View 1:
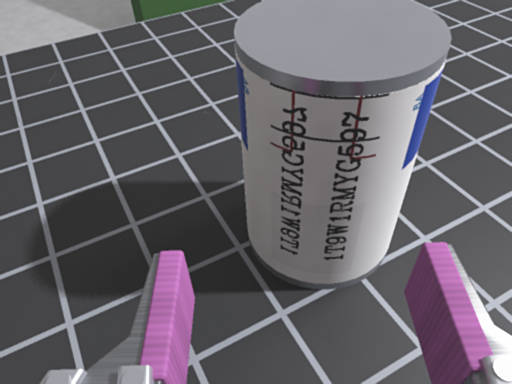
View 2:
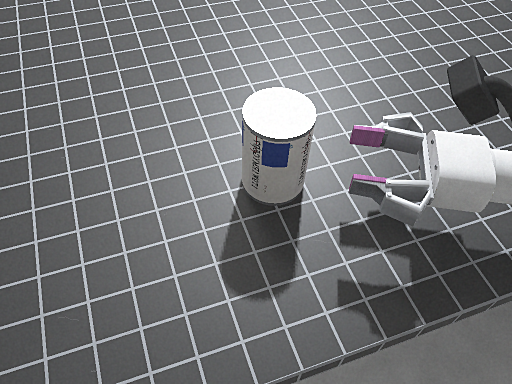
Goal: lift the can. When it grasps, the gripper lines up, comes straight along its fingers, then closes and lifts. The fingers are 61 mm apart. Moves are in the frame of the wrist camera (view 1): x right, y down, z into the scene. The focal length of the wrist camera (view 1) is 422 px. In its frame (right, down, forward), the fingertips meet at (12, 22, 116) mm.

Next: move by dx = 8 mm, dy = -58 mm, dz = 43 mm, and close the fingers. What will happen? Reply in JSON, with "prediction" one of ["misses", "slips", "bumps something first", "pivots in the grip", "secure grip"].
{"prediction": "bumps something first"}

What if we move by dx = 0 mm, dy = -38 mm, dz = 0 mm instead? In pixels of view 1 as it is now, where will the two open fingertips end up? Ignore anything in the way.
(189, 138) and (411, 131)

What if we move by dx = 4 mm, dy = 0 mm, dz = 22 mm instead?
(212, 262) and (400, 256)

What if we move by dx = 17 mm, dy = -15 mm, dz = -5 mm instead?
(251, 222) and (483, 215)

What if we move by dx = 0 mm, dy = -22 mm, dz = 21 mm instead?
(199, 196) and (388, 190)

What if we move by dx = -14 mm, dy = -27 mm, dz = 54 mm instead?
(175, 183) and (326, 178)

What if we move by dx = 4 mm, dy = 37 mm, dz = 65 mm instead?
(221, 332) and (364, 328)

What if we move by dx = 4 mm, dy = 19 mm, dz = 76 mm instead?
(223, 283) and (357, 279)

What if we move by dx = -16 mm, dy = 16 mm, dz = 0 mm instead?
(130, 332) and (352, 325)
